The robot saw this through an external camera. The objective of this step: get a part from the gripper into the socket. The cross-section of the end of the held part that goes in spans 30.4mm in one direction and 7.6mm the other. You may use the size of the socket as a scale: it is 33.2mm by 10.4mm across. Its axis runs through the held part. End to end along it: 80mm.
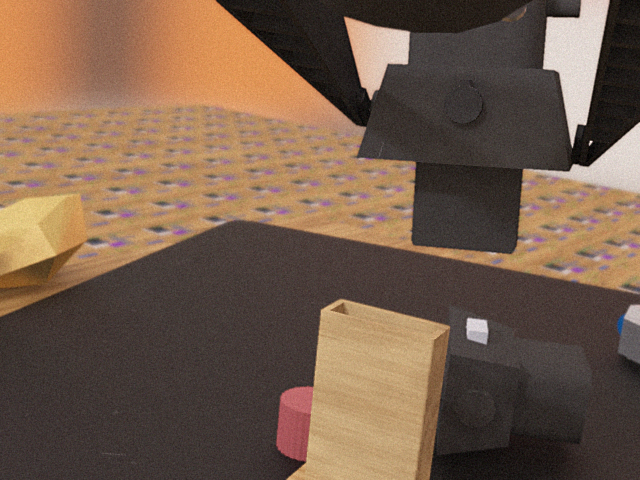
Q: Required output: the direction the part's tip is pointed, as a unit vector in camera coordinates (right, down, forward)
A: [-0.04, 0.99, 0.16]

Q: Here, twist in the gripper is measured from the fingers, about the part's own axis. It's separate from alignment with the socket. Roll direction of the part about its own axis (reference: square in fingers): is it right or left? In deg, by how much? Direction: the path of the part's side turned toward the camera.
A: 0 degrees

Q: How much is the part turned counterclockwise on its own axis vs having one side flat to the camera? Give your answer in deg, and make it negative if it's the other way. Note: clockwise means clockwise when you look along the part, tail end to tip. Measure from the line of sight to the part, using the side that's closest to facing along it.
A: -8

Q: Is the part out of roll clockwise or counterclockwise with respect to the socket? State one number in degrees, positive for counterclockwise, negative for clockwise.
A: +10

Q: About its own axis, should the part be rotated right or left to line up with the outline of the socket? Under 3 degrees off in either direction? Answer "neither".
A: Left

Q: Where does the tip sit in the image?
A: (463, 248)

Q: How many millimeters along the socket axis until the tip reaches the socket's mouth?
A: 25.6 mm

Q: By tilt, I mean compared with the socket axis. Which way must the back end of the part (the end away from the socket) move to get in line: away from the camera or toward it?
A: Toward it

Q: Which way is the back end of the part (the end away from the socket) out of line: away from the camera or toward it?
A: Away from the camera

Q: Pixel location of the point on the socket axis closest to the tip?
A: (394, 238)

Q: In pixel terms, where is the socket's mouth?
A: (385, 318)

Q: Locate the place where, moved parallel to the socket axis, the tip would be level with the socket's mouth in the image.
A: (452, 329)

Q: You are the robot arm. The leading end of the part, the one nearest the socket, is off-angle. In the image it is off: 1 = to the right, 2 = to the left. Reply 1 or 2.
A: 1

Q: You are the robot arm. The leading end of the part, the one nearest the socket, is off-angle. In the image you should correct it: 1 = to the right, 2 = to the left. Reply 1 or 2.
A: 2

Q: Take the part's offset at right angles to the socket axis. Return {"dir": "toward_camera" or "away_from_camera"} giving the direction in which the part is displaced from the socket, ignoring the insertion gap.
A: {"dir": "toward_camera"}

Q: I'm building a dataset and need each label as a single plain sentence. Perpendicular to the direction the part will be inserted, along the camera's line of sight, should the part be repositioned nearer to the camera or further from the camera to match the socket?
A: It should be repositioned further from the camera.
